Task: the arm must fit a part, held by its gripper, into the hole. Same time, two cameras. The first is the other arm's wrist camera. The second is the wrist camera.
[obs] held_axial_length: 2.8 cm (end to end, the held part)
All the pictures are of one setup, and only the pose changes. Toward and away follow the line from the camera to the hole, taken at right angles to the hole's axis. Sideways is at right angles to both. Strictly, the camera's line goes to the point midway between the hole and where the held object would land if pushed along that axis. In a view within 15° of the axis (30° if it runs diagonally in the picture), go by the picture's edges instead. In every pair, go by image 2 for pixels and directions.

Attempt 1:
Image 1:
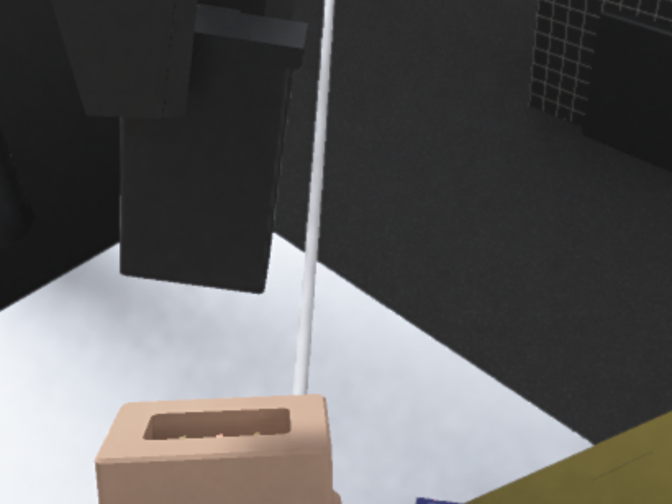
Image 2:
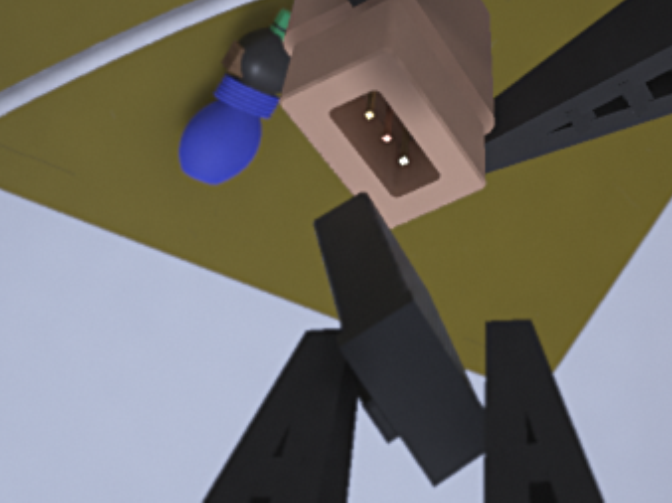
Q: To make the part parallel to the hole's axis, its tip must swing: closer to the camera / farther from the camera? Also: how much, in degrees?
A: 20 degrees closer
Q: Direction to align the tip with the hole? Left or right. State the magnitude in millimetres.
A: 0.2 mm right
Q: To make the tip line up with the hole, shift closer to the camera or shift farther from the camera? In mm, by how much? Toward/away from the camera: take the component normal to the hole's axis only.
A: 2.1 mm closer
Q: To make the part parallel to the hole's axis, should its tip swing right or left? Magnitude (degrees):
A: 12 degrees right
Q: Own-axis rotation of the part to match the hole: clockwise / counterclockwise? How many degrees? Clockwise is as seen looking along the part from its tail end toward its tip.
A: 3 degrees counterclockwise
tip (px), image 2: [372, 258]

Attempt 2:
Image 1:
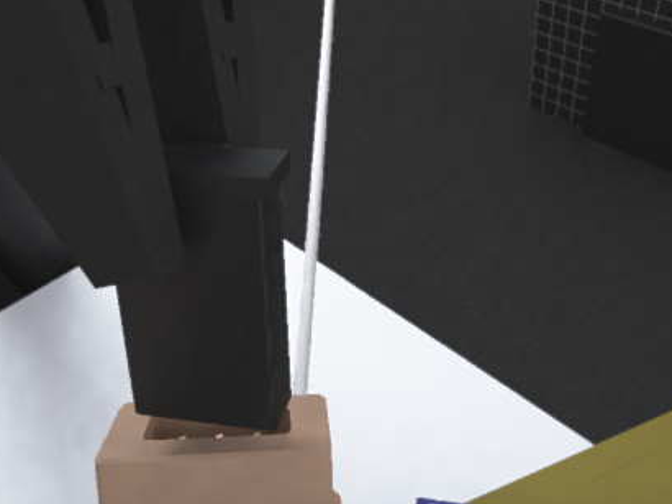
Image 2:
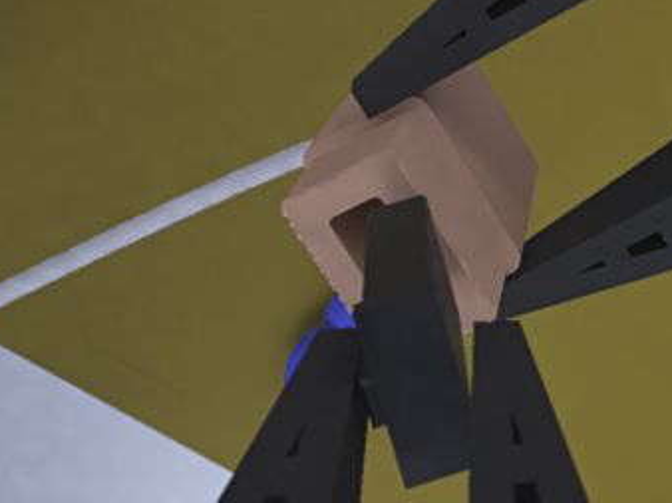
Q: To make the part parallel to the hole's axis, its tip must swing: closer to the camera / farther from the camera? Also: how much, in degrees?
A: 11 degrees closer
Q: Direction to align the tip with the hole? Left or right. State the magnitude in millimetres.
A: 2.8 mm left
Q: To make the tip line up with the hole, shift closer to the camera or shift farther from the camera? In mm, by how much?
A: 3.7 mm farther
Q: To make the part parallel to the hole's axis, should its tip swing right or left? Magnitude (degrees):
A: 9 degrees right
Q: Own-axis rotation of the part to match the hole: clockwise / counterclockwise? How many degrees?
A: 16 degrees counterclockwise
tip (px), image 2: [414, 264]

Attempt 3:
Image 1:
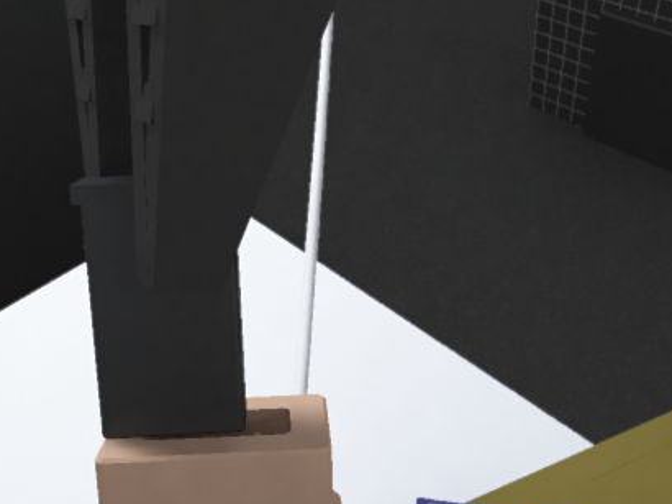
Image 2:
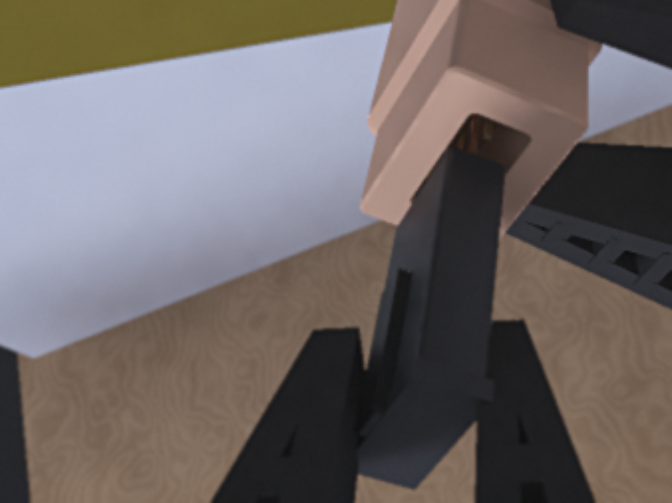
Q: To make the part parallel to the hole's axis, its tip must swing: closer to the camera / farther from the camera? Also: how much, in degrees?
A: 0 degrees
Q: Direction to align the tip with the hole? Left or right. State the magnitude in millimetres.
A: 1.7 mm right
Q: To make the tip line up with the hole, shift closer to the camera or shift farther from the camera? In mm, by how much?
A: 4.4 mm closer
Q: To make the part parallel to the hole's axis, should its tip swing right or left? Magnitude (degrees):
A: 0 degrees
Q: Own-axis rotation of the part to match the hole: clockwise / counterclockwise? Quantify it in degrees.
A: 2 degrees clockwise
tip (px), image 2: [449, 197]
